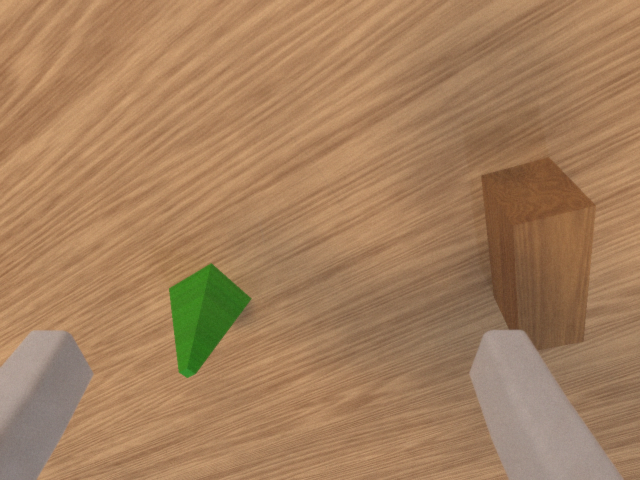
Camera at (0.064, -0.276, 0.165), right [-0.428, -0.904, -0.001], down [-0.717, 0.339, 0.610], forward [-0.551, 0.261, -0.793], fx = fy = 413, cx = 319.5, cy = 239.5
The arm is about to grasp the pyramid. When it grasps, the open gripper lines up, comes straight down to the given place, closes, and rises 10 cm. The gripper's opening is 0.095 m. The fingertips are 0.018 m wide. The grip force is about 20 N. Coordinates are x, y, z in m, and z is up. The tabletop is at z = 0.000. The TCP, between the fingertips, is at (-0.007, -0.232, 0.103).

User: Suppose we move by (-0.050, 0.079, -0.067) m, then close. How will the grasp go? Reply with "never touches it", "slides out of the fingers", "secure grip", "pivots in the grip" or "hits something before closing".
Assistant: secure grip

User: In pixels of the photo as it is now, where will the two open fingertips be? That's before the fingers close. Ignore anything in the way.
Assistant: (99, 341) and (294, 341)

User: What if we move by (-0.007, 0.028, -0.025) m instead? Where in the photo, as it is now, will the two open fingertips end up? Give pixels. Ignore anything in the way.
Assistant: (68, 325) and (368, 325)

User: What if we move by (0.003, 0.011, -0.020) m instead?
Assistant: (81, 300) and (415, 300)

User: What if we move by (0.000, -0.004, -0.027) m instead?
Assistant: (135, 274) and (462, 273)

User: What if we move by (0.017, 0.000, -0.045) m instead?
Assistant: (109, 200) and (419, 200)

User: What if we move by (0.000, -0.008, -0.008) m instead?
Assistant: (122, 320) and (499, 320)

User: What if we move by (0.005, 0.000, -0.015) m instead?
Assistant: (94, 298) and (455, 297)

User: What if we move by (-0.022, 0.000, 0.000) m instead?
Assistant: (142, 400) and (493, 400)
